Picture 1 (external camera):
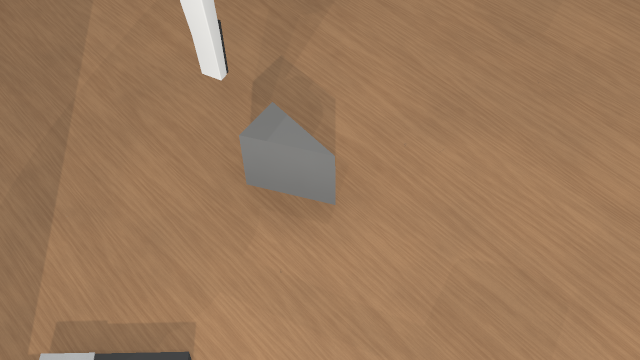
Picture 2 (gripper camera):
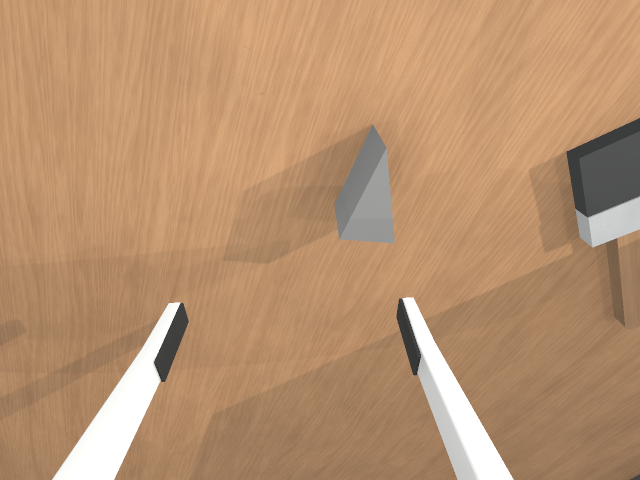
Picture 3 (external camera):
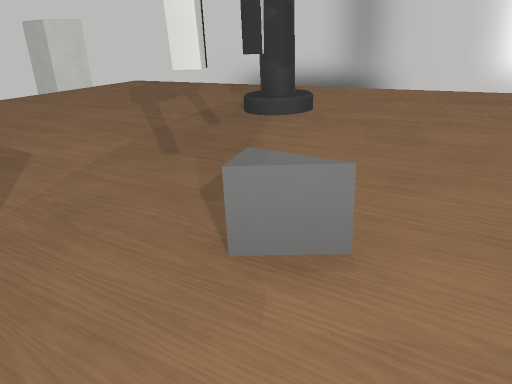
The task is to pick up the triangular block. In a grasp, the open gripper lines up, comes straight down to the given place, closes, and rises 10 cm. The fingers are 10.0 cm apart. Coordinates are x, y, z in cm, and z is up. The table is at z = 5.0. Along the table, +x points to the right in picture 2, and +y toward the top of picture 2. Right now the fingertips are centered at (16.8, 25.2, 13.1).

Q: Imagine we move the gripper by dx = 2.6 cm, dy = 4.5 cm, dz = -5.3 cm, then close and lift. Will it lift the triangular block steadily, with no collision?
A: Yes

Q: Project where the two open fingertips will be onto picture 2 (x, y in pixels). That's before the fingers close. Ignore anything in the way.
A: (248, 177) and (435, 174)
